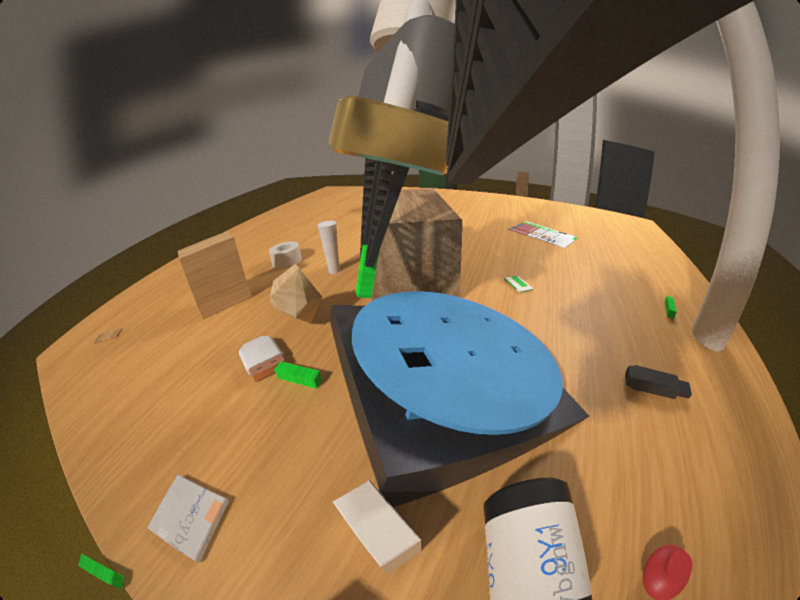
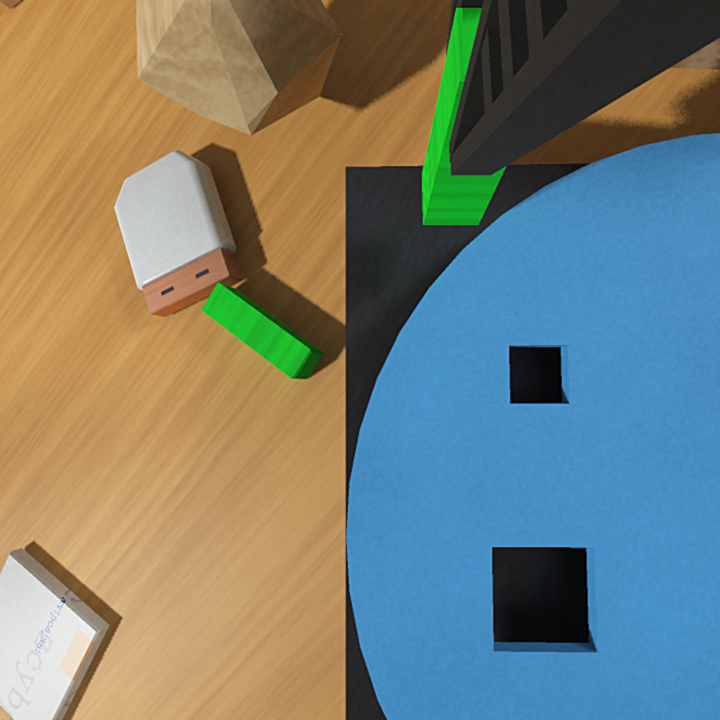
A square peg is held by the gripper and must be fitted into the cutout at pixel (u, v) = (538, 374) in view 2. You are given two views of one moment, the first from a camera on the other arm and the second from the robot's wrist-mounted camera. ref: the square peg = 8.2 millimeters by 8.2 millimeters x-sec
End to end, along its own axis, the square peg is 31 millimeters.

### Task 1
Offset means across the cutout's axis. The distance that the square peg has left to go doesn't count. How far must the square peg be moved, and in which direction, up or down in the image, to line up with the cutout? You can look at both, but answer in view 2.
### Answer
26 mm down

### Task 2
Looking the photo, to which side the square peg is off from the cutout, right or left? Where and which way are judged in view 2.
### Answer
Left

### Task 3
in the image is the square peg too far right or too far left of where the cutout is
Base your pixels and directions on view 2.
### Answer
too far left

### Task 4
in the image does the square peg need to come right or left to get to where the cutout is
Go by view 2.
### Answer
right

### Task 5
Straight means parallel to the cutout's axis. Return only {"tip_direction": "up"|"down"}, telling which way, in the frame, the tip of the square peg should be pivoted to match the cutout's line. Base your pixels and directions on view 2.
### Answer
{"tip_direction": "up"}

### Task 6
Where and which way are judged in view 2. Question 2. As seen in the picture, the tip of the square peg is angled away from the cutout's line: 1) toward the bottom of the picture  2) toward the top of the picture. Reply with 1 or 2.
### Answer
1

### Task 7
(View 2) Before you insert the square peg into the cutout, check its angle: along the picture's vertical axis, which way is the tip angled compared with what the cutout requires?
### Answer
Down
